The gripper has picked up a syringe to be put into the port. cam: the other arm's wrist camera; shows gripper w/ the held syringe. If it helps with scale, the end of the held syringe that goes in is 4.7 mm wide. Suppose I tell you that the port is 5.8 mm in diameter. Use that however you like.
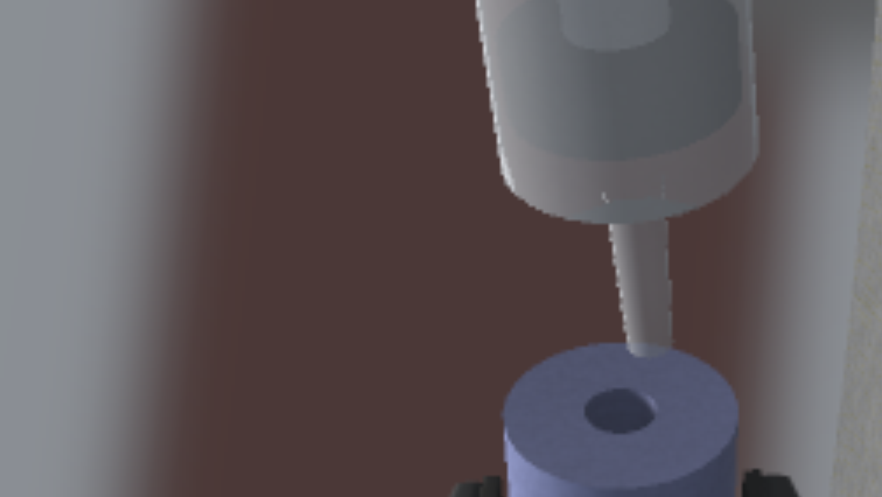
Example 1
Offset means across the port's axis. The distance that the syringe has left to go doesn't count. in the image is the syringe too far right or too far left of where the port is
too far right
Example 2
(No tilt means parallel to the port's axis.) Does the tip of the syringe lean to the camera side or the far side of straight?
It leans to the far side, by 3°.
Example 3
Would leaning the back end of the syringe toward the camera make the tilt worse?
Yes
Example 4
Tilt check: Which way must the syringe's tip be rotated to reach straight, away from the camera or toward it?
The tip must be rotated 3° toward the camera.
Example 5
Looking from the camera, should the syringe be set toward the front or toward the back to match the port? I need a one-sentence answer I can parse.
It should be set toward the front.
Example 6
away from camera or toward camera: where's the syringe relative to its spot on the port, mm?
away from camera, 6 mm
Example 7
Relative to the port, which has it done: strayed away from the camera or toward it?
away
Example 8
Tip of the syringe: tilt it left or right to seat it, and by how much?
Left by 4°
